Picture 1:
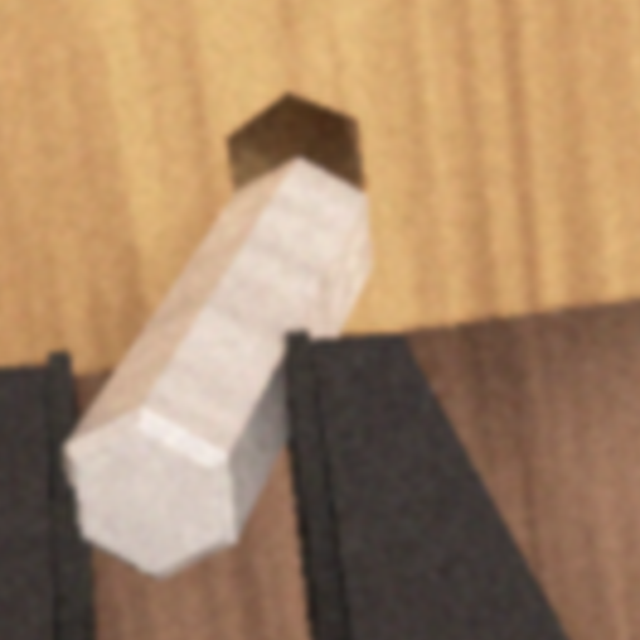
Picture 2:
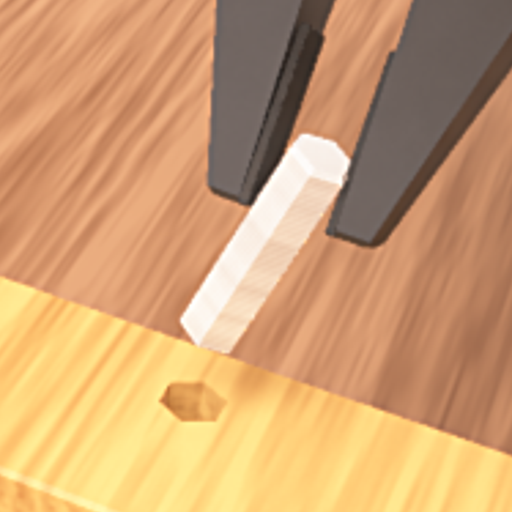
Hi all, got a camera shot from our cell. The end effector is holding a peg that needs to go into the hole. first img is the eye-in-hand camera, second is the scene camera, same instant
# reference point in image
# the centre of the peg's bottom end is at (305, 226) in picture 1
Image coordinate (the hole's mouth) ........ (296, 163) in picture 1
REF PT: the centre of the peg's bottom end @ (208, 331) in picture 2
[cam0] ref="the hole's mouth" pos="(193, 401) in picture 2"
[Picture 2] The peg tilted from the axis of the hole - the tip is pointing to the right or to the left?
Left
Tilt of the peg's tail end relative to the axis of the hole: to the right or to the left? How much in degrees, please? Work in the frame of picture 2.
Right, 16.8°
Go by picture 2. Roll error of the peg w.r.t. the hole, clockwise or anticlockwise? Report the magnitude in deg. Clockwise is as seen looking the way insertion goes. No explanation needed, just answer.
Clockwise, 2.9°
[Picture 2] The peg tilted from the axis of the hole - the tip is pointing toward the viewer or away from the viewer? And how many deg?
Away, 4.5°
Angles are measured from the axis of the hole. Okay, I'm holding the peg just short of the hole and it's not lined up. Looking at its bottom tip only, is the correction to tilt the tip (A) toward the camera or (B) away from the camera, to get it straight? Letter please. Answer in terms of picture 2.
A
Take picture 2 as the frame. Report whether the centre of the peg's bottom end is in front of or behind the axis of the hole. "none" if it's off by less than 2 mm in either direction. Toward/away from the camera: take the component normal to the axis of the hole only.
none
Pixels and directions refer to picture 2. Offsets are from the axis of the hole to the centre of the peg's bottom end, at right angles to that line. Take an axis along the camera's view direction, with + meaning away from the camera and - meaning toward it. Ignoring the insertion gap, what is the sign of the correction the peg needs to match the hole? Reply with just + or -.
+
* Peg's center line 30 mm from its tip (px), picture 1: (150, 492)
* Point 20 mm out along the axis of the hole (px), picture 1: (328, 297)
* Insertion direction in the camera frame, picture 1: [-0.07, -0.29, 0.96]
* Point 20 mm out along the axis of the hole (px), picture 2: (217, 275)
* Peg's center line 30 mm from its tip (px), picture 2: (321, 160)
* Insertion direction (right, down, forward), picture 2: [-0.07, 0.82, 0.56]
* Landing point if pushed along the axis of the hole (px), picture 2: (193, 406)
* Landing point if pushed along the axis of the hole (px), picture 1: (288, 150)
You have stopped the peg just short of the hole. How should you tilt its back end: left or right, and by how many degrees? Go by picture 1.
Right, 17.2°
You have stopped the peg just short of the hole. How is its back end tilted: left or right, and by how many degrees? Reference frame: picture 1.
Left, 17.2°
